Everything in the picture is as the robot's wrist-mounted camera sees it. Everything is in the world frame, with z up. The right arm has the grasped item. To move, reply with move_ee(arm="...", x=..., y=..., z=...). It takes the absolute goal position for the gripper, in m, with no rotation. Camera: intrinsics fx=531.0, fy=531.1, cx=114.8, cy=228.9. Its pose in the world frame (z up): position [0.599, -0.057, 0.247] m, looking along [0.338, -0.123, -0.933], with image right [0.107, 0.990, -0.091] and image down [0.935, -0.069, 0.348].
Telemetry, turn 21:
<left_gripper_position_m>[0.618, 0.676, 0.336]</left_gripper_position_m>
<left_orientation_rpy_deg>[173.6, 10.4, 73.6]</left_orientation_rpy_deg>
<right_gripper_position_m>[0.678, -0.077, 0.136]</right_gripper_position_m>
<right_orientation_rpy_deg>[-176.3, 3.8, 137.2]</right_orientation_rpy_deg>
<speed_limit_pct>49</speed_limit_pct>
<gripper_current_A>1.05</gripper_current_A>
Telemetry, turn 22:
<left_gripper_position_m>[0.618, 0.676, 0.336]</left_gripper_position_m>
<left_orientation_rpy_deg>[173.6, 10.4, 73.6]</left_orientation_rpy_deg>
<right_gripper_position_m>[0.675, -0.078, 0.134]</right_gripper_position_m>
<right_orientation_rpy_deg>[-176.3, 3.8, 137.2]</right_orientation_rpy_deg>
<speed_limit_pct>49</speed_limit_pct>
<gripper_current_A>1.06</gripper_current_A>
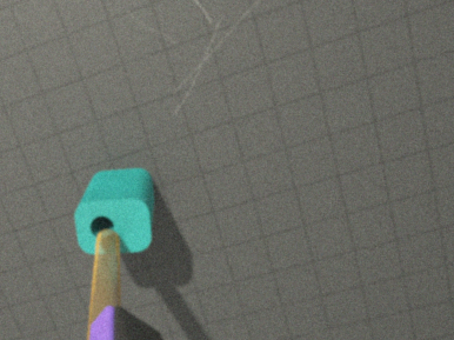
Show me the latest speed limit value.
49%
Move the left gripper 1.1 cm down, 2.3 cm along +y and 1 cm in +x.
move_ee(arm="left", x=0.628, y=0.699, z=0.325)
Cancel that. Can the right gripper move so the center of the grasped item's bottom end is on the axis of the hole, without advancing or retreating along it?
move_ee(arm="right", x=0.671, y=-0.080, z=0.134)
